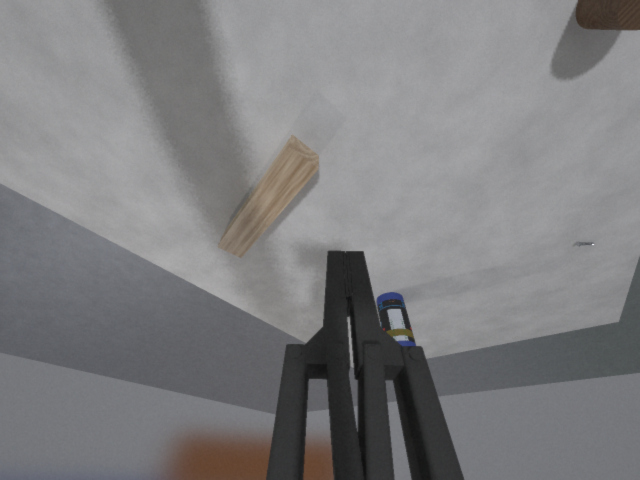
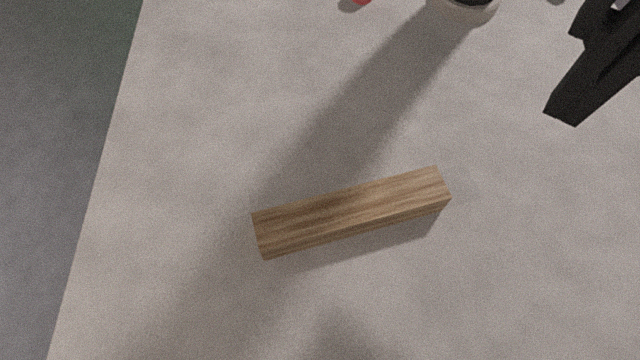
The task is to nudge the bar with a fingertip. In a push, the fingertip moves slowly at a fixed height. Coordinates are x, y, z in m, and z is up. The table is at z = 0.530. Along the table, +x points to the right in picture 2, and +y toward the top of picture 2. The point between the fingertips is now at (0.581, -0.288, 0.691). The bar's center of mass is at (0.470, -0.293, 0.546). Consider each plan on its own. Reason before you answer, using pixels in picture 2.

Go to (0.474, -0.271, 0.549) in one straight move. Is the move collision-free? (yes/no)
Path of the gripper's tip: (563, 109) to (354, 188)
Height above the table: 0.161 m to 0.019 m
After 0.163 m, a finger hits the bar at (360, 191).
Answer: no

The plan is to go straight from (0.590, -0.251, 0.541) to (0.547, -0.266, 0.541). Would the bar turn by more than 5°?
Center of mass: (351, 211)
Path: (468, 174) to (428, 188)
The line of the push goes through the center of mass.
That leaves almost no lever to turn it.
Answer: No

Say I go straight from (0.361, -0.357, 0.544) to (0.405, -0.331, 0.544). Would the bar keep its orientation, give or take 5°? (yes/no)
Center of mass: (351, 211)
Path: (224, 281) to (278, 252)
The line of the push goes through the center of mass.
That leaves almost no lever to turn it.
Answer: yes

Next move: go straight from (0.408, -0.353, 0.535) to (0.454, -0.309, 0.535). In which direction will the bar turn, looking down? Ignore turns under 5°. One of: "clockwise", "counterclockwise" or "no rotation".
Center of mass: (351, 211)
Path: (281, 279) to (333, 232)
The line of the push goes through the center of mass.
The fingertip meets that side 63° from head-on, so it slides along it, and the force ends up left of the center of mass.
That turns it clockwise.
Answer: clockwise

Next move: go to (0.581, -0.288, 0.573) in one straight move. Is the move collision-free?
Path of the gripper's tip: (563, 109) to (480, 194)
Height above the table: 0.161 m to 0.043 m
Nothing is in the way.
Answer: Yes.

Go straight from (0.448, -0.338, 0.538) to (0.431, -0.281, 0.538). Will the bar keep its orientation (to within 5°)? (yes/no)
Center of mass: (351, 211)
Path: (327, 261) to (309, 202)
Looking along the push, its line passes 0.034 m left of the center of mass.
Pushing on the left turns it clockwise.
Answer: no

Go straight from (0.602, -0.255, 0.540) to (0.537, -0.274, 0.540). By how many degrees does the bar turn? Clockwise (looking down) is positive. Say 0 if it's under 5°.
Center of mass: (351, 211)
Path: (481, 178) to (418, 196)
The line of the push goes through the center of mass.
That leaves almost no lever to turn it.
Answer: 0

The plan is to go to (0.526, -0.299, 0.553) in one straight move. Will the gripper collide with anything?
Path of the gripper's tip: (563, 109) to (414, 215)
Height above the table: 0.161 m to 0.023 m
After 0.139 m, a finger hits the bar at (426, 203).
Answer: Yes.
